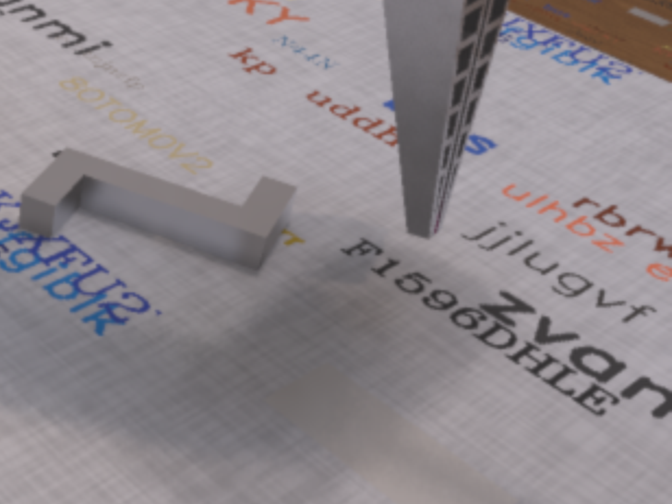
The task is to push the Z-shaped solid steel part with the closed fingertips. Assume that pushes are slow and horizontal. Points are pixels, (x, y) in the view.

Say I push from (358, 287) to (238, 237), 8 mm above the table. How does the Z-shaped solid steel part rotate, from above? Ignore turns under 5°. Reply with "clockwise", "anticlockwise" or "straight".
straight
